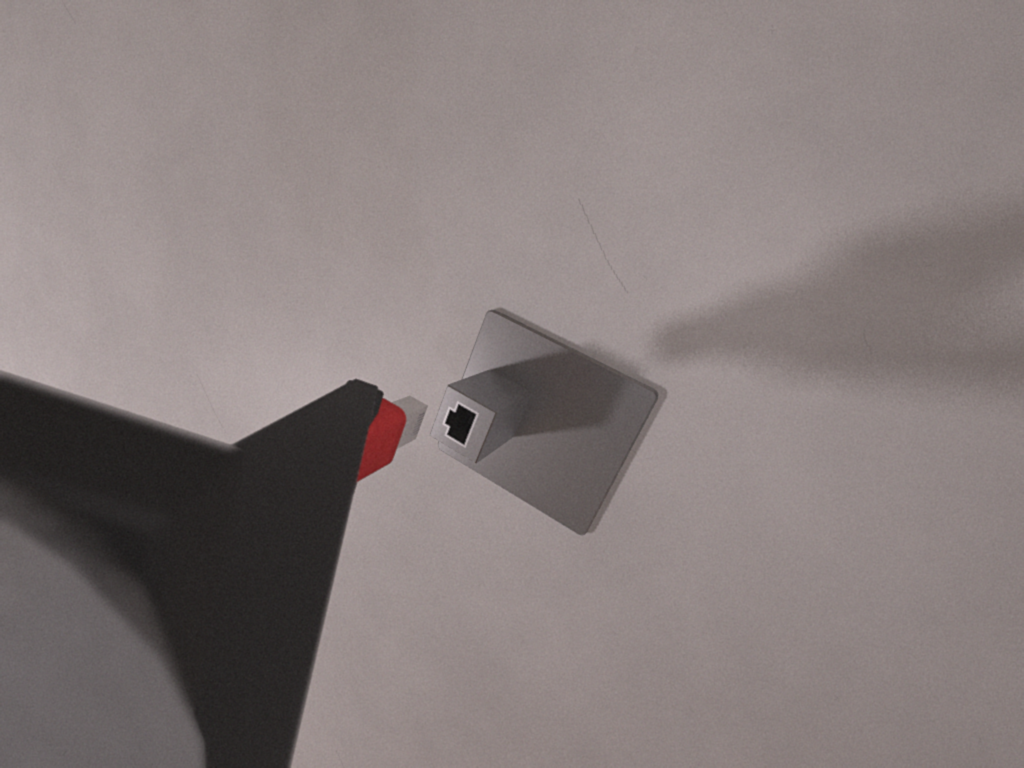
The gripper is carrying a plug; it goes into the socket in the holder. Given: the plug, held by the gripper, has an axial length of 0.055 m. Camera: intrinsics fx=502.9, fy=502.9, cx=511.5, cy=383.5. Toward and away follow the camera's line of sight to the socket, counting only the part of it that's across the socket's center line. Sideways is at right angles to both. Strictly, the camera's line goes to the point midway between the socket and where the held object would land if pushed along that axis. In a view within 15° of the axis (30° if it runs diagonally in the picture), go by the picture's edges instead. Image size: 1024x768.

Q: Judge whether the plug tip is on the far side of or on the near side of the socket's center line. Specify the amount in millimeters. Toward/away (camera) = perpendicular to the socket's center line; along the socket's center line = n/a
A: 0.9 mm to the far side
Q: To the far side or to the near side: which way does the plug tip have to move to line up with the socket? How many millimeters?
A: 0.9 mm to the near side
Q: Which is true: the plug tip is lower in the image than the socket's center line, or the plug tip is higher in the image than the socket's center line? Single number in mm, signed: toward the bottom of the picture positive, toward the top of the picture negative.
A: -8.6
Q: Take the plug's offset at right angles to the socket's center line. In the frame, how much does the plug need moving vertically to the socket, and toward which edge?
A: 8.6 mm, toward the bottom edge
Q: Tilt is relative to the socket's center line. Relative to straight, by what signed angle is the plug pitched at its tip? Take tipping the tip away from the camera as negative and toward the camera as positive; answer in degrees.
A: -2°
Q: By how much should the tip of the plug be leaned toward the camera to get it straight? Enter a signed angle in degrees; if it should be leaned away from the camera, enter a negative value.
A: 2°
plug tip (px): (413, 417)
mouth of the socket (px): (461, 424)
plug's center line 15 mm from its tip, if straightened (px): (381, 430)
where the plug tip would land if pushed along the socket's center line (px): (448, 402)
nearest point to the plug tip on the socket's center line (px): (428, 442)
